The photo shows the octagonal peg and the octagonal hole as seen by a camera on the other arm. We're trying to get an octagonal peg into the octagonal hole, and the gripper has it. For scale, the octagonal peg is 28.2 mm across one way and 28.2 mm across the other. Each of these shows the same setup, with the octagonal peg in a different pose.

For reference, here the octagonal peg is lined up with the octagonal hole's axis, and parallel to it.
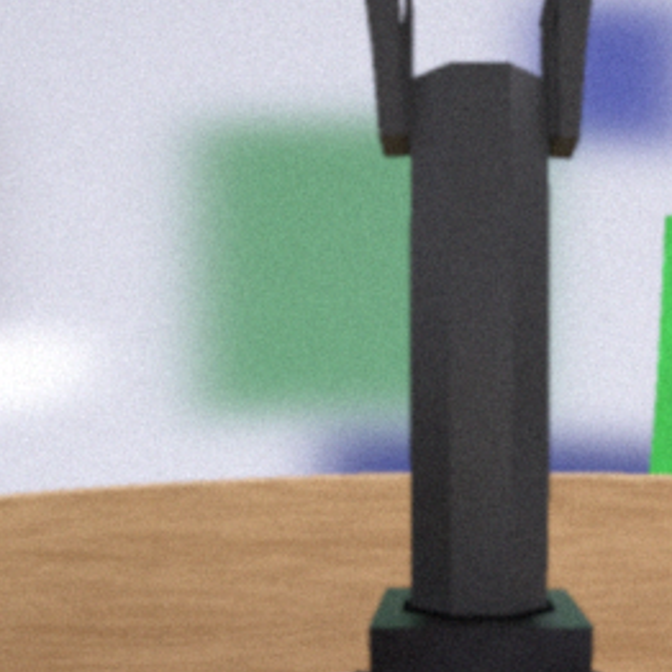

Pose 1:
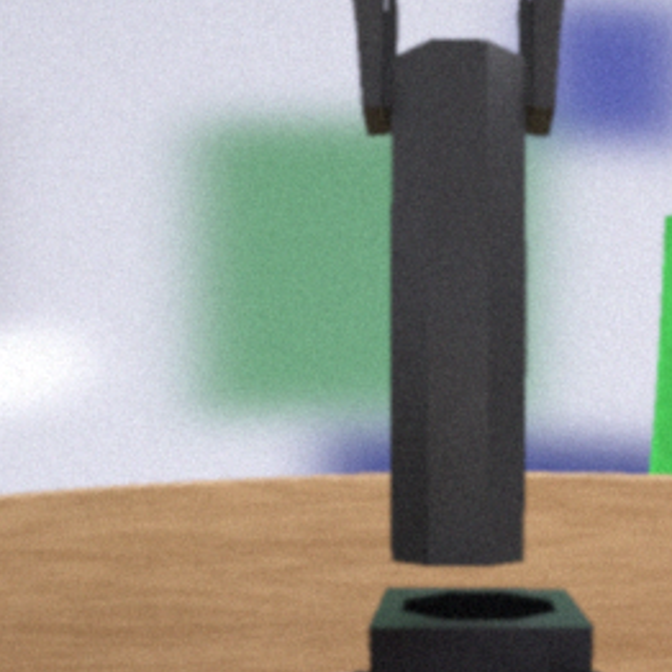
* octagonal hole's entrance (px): (478, 604)
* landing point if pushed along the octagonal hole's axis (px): (457, 600)

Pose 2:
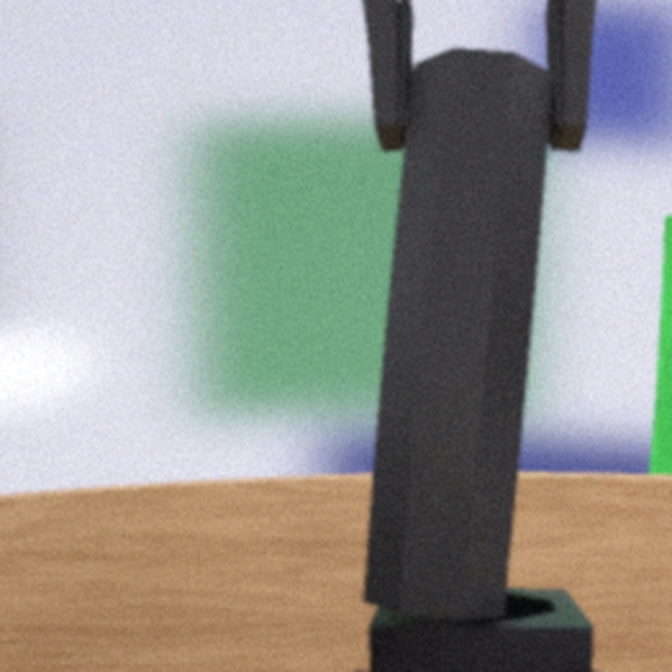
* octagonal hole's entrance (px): (478, 604)
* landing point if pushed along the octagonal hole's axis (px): (434, 610)

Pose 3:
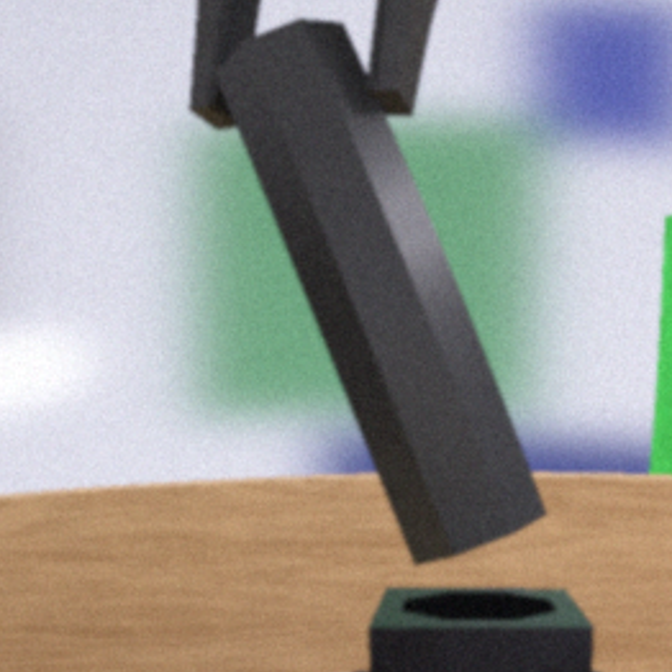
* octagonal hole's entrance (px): (478, 604)
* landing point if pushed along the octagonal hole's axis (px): (478, 609)

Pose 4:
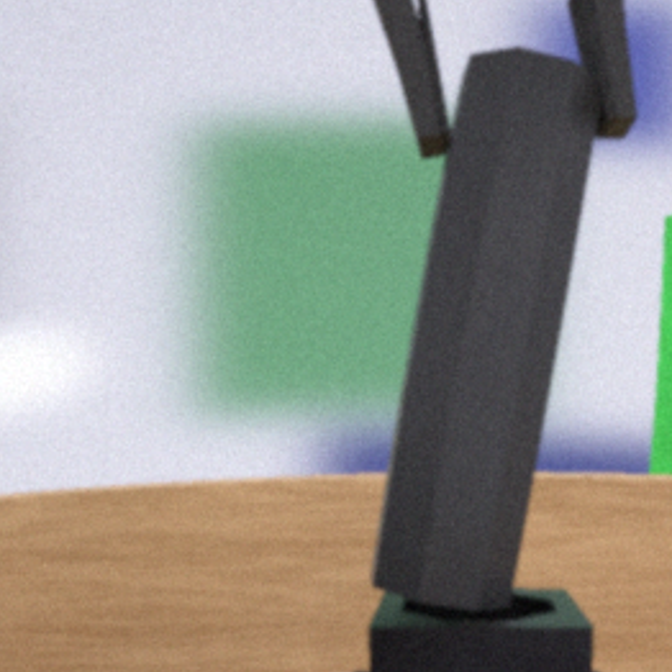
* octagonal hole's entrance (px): (478, 604)
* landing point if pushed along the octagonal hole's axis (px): (438, 608)
